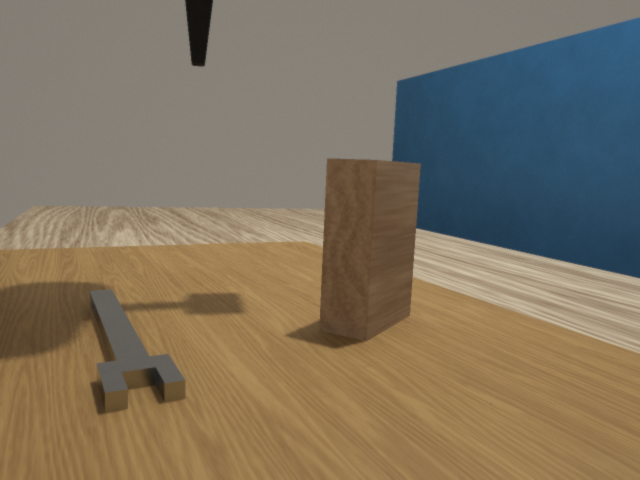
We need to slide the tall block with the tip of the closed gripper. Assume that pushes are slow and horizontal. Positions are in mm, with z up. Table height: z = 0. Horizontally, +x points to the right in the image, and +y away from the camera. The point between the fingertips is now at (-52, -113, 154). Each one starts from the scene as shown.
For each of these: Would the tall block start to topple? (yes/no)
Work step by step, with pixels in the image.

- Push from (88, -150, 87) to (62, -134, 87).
Center of mass: (371, 243)
Path: (426, 184) to (377, 181)
The push is 87 mm up, and the edge of the base is 15 mm past the center of mass.
Tipping takes table friction over about 0.2, and most tables have more.
Answer: yes

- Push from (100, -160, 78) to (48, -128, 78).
Center of mass: (371, 243)
Path: (450, 202) to (354, 195)
The push is 78 mm up, and the edge of the base is 15 mm past the center of mass.
Tipping takes table friction over about 0.2, and most tables have more.
Answer: yes
